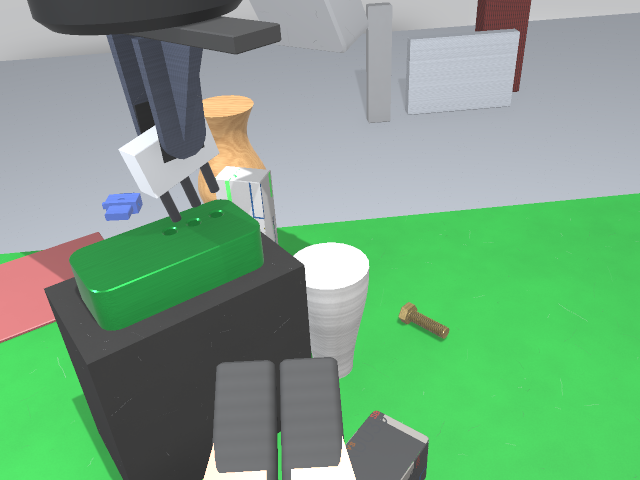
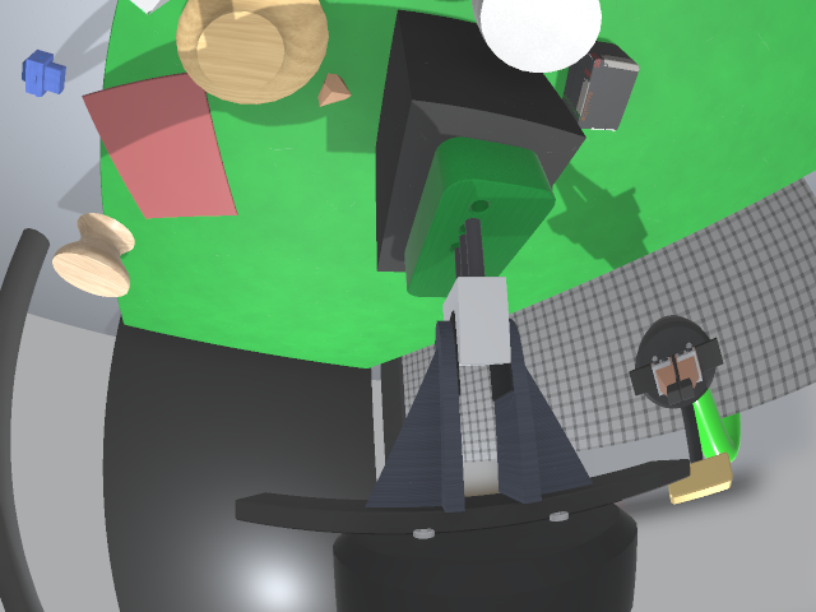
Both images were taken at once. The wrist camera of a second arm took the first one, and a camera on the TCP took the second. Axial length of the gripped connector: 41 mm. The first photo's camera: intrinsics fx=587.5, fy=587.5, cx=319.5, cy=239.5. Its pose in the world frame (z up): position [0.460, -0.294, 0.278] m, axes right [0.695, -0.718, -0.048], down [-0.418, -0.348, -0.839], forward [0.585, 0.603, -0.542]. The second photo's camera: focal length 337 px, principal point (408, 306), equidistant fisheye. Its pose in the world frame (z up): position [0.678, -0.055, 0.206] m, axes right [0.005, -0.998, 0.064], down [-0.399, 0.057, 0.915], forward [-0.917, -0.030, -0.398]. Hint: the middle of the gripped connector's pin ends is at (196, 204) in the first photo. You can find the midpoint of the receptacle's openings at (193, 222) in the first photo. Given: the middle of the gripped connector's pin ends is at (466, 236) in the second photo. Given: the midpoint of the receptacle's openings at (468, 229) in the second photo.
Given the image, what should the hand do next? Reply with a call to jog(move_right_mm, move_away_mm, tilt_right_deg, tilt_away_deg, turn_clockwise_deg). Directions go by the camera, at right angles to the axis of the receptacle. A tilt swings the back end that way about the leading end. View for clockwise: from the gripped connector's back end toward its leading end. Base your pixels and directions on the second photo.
jog(1.3, 5.4, 6, -12, 10)
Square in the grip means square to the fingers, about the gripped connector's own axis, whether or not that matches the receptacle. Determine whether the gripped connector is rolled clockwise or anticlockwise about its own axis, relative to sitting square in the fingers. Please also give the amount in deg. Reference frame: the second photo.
0 deg
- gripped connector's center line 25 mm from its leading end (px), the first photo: (175, 160)
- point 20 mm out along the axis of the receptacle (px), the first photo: (186, 184)
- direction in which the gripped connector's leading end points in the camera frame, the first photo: [0.24, 0.74, 0.63]
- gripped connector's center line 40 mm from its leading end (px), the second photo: (472, 360)
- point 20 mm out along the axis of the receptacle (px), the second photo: (478, 279)
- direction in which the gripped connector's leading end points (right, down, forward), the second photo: [-0.01, -0.98, 0.19]
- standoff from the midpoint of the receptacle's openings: 7 mm
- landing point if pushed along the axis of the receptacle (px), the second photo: (463, 221)
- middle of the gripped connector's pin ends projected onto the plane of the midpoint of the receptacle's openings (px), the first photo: (198, 216)
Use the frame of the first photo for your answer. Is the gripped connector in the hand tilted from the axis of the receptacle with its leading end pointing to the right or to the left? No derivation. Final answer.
right
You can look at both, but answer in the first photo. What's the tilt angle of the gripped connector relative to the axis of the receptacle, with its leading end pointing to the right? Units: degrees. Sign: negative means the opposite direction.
12
